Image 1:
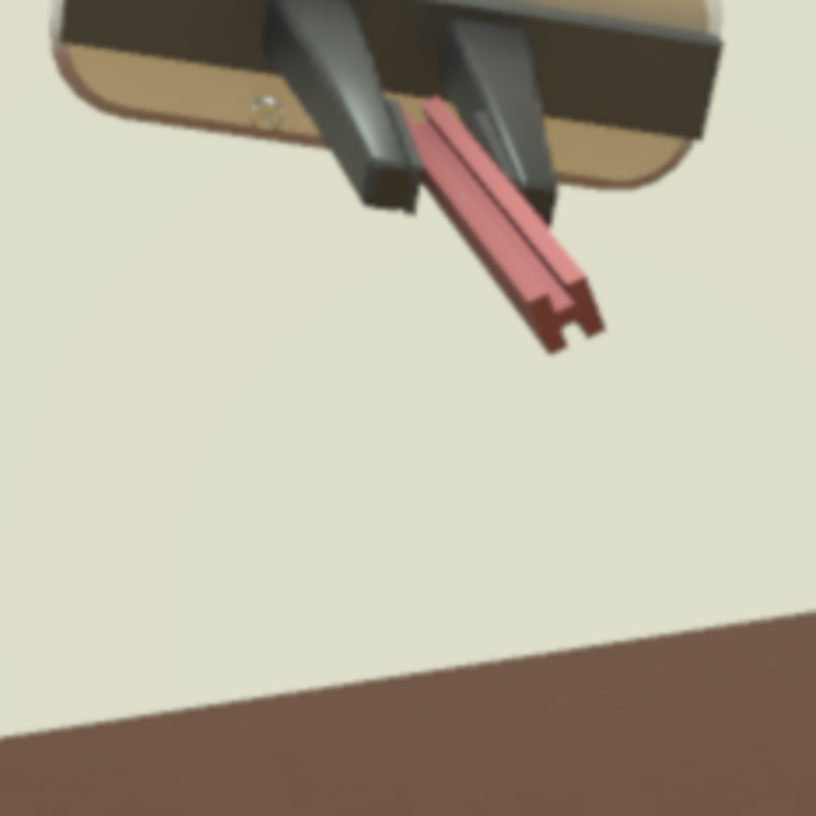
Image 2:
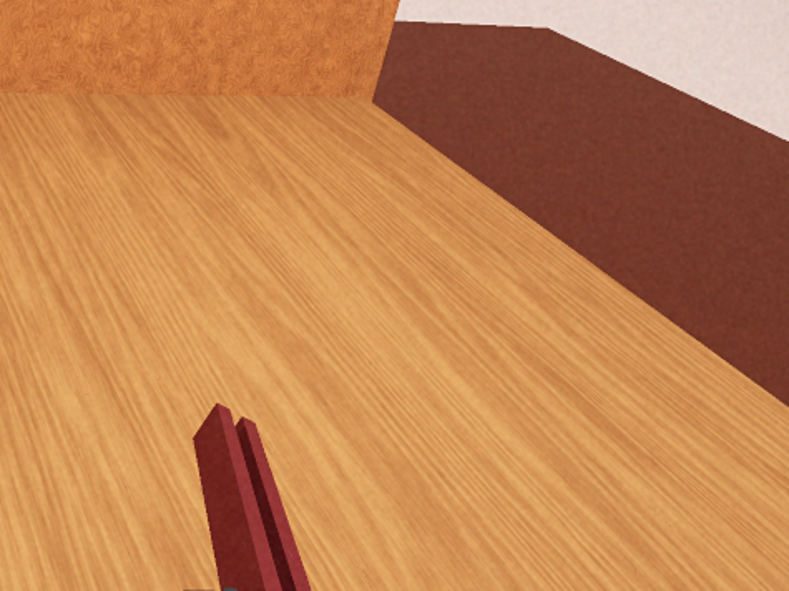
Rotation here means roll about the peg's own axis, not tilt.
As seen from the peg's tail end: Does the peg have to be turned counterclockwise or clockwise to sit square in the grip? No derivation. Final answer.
counterclockwise
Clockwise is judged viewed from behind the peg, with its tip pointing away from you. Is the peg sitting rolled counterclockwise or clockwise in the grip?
clockwise
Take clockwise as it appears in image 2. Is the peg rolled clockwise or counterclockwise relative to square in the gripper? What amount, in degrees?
clockwise, 31°
